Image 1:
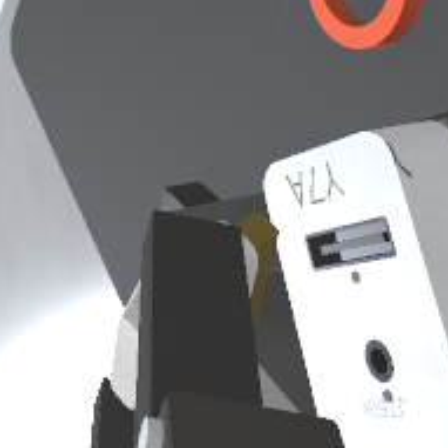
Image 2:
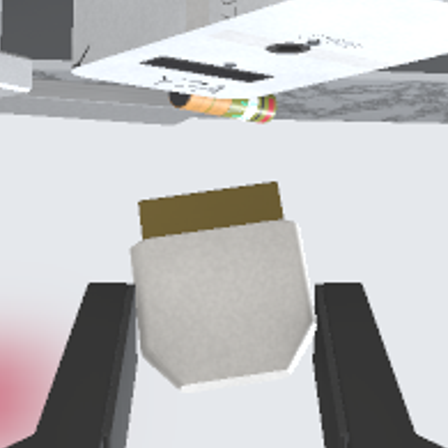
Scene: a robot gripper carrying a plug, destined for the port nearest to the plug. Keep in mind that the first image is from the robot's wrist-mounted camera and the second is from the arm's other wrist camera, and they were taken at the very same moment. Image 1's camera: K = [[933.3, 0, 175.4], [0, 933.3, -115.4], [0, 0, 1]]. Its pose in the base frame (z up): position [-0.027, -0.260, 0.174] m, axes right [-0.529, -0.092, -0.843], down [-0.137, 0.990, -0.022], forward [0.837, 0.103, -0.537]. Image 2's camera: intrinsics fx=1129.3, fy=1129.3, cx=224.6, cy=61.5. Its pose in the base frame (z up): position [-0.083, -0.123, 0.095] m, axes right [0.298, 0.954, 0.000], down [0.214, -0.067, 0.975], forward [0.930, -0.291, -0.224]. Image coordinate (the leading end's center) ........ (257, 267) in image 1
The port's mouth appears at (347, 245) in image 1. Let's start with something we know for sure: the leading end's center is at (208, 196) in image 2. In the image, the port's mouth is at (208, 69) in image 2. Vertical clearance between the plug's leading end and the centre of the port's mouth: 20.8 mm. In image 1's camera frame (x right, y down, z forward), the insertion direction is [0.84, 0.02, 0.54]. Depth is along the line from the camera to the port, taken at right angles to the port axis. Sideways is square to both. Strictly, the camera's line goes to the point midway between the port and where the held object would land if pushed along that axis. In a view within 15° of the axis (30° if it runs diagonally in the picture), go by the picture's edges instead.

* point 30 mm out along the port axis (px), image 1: (213, 278)
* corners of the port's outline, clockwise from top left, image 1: (306, 238), (384, 220), (393, 252), (314, 268)
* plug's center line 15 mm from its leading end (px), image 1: (195, 313)
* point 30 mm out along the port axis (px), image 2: (207, 254)
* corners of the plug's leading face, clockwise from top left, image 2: (137, 200), (277, 180), (276, 192), (140, 211)
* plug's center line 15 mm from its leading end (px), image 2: (221, 286)
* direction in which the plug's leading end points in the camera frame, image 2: [-0.14, -0.87, 0.46]
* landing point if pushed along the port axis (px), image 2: (208, 69)
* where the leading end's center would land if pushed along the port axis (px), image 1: (347, 245)
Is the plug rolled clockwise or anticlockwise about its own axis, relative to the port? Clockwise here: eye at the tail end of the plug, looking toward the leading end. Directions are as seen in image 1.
anticlockwise
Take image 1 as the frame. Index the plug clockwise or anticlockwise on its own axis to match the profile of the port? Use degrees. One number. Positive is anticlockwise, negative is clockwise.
-39
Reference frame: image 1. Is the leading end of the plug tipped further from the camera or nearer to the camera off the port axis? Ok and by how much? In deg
3° further
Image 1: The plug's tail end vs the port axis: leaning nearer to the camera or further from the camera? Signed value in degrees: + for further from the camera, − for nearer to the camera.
-3
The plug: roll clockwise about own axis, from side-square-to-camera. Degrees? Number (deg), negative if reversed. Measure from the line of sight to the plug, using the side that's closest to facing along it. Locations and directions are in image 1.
-26
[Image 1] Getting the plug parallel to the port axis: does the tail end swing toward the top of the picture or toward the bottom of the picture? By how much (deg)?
17° up
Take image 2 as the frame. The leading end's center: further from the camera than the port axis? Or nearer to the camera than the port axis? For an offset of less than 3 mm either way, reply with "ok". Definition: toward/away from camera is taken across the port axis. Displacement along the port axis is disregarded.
ok
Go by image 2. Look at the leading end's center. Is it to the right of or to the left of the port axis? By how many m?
0.0000 m
